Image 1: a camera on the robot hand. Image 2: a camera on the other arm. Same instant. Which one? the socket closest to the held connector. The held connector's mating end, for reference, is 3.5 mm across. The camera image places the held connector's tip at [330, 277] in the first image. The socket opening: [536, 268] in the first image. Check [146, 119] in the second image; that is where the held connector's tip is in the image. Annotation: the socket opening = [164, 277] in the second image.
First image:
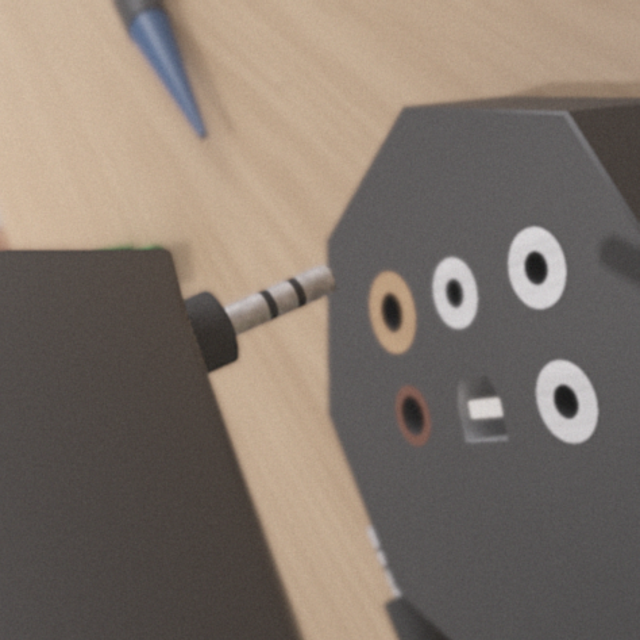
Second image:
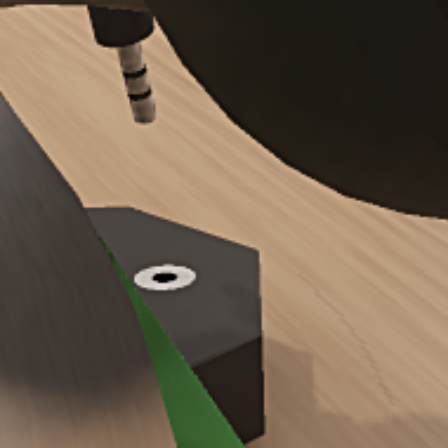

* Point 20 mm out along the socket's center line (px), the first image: [374, 290]
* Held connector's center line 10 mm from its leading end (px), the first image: [251, 312]
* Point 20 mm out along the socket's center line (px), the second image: [157, 149]
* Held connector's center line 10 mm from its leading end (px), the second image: [131, 58]
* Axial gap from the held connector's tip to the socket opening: 23.4 mm
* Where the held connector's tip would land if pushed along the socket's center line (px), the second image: [155, 269]
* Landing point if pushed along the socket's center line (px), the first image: [516, 252]
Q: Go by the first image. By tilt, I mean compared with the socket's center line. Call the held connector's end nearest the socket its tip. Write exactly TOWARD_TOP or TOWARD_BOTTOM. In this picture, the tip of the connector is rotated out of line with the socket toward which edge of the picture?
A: TOWARD_TOP
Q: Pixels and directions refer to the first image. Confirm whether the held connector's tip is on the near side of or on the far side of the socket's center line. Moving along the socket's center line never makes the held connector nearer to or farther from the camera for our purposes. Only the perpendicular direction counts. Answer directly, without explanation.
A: Far side
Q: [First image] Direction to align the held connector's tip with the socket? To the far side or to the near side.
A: Near side
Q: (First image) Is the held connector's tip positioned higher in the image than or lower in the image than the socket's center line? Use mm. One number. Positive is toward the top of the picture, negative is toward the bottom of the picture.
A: 2.1
